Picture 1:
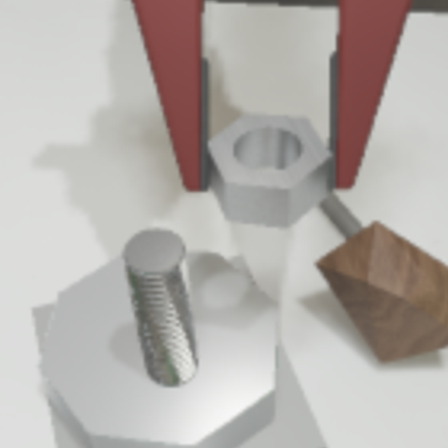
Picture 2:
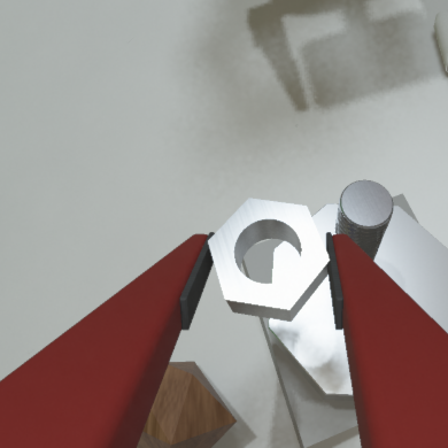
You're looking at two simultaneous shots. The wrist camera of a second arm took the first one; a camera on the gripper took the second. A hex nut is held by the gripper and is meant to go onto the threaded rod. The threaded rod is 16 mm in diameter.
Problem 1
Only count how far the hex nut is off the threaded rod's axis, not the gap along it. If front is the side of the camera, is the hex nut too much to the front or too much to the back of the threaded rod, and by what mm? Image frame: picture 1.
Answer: Too much to the back, 16 mm.

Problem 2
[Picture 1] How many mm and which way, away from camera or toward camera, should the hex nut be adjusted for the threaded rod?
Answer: 16 mm toward the camera.

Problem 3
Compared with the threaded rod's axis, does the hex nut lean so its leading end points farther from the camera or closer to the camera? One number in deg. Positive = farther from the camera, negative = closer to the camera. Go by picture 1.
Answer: -1

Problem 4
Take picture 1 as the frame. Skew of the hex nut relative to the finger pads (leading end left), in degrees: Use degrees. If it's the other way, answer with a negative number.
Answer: 1
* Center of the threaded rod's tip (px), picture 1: (153,249)
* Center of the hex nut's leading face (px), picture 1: (266,189)
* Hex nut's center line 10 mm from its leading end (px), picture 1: (267,160)
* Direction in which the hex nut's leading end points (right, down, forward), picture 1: [0.17, 0.66, 0.73]
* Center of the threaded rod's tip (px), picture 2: (366,202)
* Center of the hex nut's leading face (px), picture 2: (271,267)
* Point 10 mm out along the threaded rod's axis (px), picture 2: (371,186)
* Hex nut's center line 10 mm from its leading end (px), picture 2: (269,255)
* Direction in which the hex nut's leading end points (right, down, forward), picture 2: [0.02, 0.51, 0.86]
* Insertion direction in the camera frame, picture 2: [0.01, 0.52, 0.85]
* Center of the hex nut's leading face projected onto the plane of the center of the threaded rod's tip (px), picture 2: (271,269)
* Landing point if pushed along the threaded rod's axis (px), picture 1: (266,193)
